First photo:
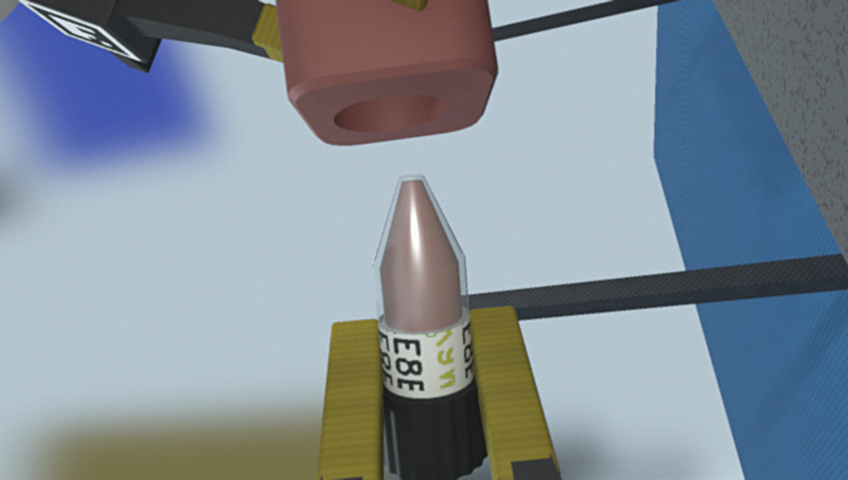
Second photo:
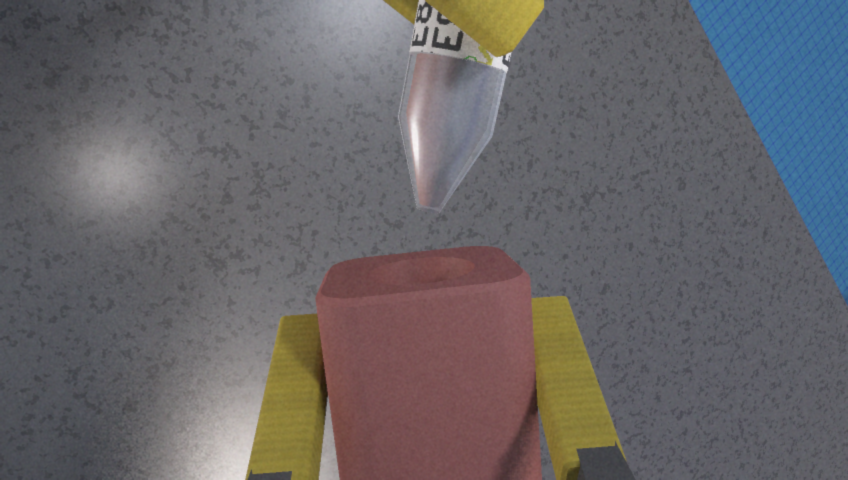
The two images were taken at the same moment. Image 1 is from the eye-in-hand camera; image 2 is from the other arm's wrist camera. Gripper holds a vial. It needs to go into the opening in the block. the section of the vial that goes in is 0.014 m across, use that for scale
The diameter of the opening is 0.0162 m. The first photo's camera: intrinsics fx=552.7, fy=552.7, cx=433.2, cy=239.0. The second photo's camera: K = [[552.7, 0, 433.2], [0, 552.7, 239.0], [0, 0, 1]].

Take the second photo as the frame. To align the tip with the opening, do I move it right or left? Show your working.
Tip at (428, 210), opening at (420, 269)
Gap along the axis ≈ 8.6 mm
Pushed straight in, it lands at (433, 265)
Its miss has a component of 12.9 px right
Scale that way ≈ 6.6 px/mm
Offset = 12.9 / 6.6 = 2.0 mm
Final answer: left
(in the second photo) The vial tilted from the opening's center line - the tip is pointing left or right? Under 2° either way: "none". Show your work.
Tip at (428, 210)
20 mm back along its center line: (455, 74)
If it were straight, that would be at (415, 72)
The difference has a component of 39.7 px right
At about 6.99 px/mm, that's 39.7 / 6.99 = 5.7 mm
Its tail end leans asin(5.7 / 20) = 17° that way, so its tip points left
Final answer: left
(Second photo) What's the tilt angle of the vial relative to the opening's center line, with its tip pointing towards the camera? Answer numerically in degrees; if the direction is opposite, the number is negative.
-2
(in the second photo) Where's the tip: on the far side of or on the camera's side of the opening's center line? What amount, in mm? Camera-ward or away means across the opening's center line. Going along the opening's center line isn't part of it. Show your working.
The second photo: tip at (428, 210), opening at (420, 269)
The first photo: tip at (411, 175), opening at (391, 115)
Let g be the gap along the axis, d the offset away from the second photo's camera, and s the offset to the right in the second photo
s ≈ 1.9 mm
In the second photo it looks 8.8 mm out along the axis: 0.97 g + 0.24 d = 8.8
In the first photo it looks 1.7 mm across the axis (right is positive): 1.0 d - 0.04 s = 1.7
Solving: g = 8.6 mm, d = 1.8 mm
Final answer: 1.8 mm to the far side
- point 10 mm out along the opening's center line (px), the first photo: (400, 184)
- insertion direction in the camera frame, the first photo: [-0.14, -0.99, 0.07]
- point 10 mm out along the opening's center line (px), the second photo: (414, 203)
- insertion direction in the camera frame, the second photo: [0.09, 0.98, 0.19]
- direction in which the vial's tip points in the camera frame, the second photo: [-0.20, 0.96, 0.21]
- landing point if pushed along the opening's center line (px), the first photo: (403, 117)
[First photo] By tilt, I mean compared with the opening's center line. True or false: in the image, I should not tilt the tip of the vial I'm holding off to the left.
False
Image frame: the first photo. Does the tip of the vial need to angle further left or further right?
Further left
